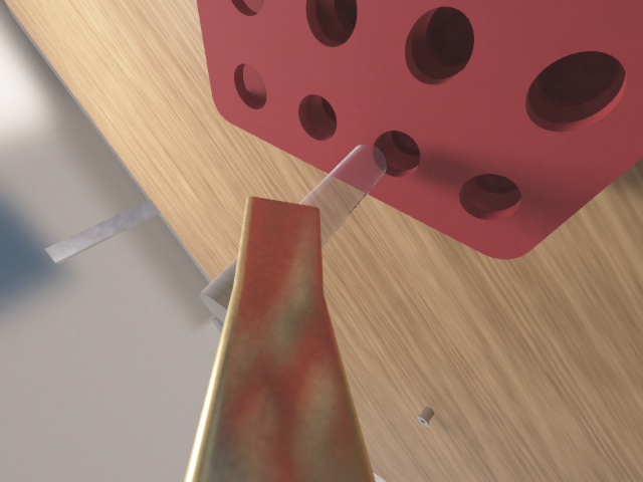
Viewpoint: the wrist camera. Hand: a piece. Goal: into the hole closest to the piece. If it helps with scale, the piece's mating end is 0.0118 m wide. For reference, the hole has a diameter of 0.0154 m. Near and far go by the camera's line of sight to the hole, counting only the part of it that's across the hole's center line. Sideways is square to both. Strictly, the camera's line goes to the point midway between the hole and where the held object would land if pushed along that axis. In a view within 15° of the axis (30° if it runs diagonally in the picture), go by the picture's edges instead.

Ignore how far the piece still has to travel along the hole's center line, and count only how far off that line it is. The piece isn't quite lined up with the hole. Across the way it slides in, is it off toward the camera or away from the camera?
away
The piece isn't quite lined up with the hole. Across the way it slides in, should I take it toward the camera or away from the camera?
toward
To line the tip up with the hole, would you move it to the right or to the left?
right
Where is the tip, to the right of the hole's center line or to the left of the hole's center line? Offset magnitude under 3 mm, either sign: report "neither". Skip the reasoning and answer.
left
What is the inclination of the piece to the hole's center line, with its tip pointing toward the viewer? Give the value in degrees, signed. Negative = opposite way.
3
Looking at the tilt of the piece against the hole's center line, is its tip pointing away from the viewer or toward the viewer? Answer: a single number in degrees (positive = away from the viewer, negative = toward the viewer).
-3
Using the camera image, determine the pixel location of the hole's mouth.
[395, 155]
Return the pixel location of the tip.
[369, 160]
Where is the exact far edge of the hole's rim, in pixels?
[381, 170]
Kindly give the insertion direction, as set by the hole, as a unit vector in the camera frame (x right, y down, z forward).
[0.55, -0.63, 0.55]
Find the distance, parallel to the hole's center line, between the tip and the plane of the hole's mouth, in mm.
6.9 mm
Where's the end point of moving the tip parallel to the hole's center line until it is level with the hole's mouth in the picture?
[379, 150]
